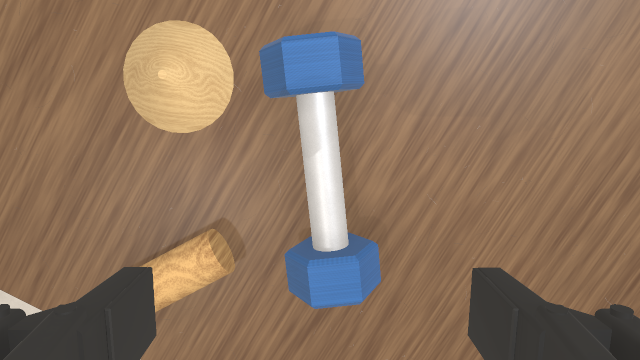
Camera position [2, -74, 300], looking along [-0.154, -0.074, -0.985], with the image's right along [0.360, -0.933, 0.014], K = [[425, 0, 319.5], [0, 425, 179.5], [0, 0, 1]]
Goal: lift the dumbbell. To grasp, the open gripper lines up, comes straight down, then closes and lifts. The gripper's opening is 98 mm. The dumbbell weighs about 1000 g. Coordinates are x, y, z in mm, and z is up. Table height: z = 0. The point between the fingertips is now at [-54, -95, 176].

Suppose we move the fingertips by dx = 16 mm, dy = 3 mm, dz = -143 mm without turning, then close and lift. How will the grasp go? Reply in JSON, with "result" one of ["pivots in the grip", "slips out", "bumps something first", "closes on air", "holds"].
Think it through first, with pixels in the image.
Open fingertips: [240, 176] and [394, 177]
Their height above the table: 33 mm
Way in: clear.
The fingers overlap it by 6 mm from their tips.
They meet a corner or a slope.
That's too steep for friction to hold.
Answer: {"result": "slips out"}

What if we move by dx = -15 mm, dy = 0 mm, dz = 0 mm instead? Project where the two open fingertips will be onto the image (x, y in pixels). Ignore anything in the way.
[140, 344] and [449, 343]

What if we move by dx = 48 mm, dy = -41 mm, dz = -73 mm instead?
[326, 170] and [533, 171]

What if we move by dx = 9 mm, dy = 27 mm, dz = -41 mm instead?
[133, 211] and [379, 212]

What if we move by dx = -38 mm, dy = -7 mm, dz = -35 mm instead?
[175, 351] and [416, 351]

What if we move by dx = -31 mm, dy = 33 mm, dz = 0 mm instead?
[24, 352] and [335, 352]

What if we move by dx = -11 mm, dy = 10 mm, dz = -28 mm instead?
[149, 284] and [408, 284]

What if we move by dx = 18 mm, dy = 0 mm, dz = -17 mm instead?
[188, 233] and [473, 234]

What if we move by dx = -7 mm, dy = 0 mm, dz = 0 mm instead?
[147, 321] and [460, 321]
